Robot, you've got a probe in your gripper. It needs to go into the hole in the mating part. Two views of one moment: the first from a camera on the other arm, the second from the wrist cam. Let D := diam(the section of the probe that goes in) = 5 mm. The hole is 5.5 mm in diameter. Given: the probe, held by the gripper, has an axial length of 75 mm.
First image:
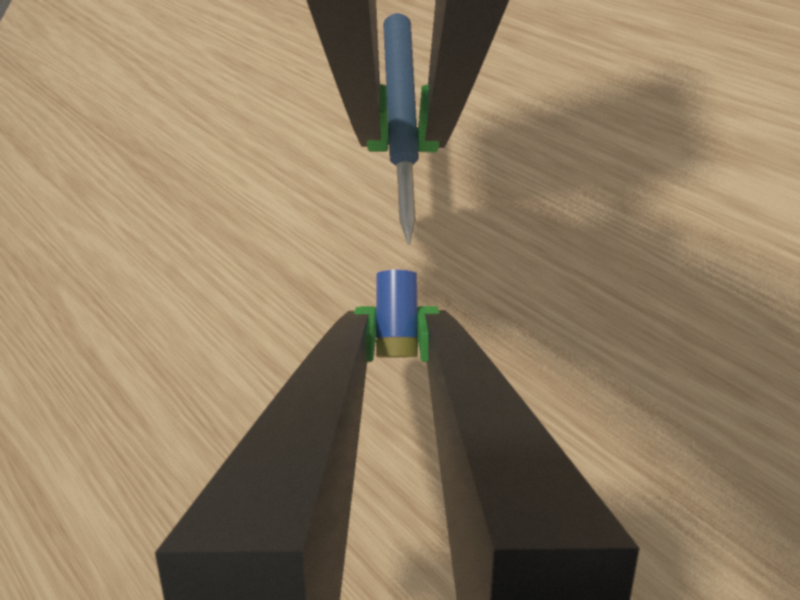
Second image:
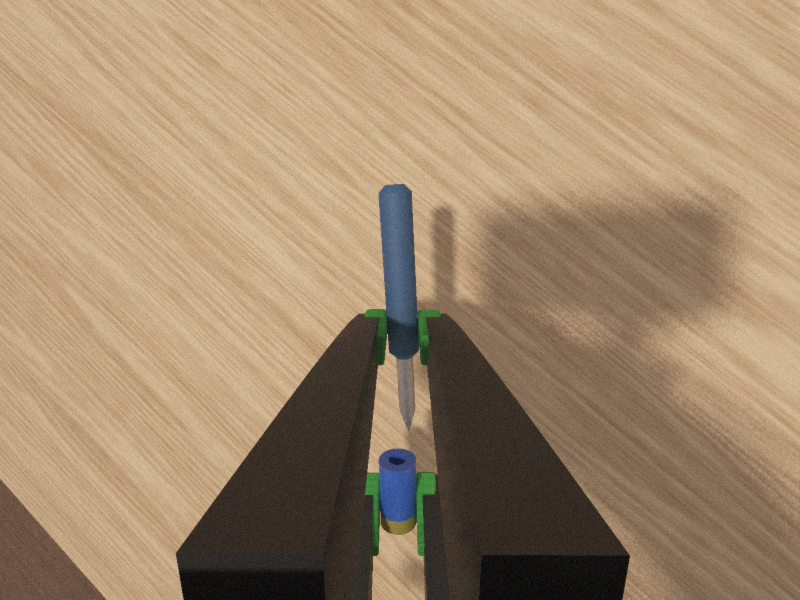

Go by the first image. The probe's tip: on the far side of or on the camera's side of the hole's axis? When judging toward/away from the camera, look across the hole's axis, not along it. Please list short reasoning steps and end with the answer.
The first image: leading end at (408, 244), hole at (396, 274)
The second image: leading end at (408, 430), hole at (397, 459)
Let g be the gap along the axis, d the offset away from the first image's camera, and s the offset to the right in the first image
s ≈ 3.6 mm
In the first image it looks 8.7 mm out along the axis: 0.98 g - 0.21 d = 8.7
In the second image it looks 8.7 mm out along the axis: 0.82 g + 0.58 d - 0.02 s = 8.7
Solving: g = 9.3 mm, d = 2.0 mm
Answer: far side
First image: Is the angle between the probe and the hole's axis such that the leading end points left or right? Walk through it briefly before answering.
Leading end at (408, 244)
50 mm back along its center line: (400, 90)
If it were straight, that would be at (407, 90)
The difference has a component of 6.6 px left
At about 3.18 px/mm, that's 6.6 / 3.18 = 2.1 mm
Its rear end leans asin(2.1 / 50) = 2° that way, so its leading end points right
Answer: right
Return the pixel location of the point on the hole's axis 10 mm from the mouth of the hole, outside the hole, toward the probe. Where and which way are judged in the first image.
(396, 240)
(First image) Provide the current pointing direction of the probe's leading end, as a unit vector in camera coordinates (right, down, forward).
[0.05, 0.99, -0.15]
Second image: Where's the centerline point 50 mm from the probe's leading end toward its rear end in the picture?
(399, 275)
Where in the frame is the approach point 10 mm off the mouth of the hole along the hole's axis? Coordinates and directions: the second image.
(396, 431)
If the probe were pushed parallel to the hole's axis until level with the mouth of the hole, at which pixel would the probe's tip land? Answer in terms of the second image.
(408, 455)
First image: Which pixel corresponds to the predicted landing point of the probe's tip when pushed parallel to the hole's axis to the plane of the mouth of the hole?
(409, 275)
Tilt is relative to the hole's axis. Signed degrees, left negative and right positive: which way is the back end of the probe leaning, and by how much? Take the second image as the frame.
-2°
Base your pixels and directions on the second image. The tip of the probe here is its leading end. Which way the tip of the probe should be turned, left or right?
It should be turned to the left.
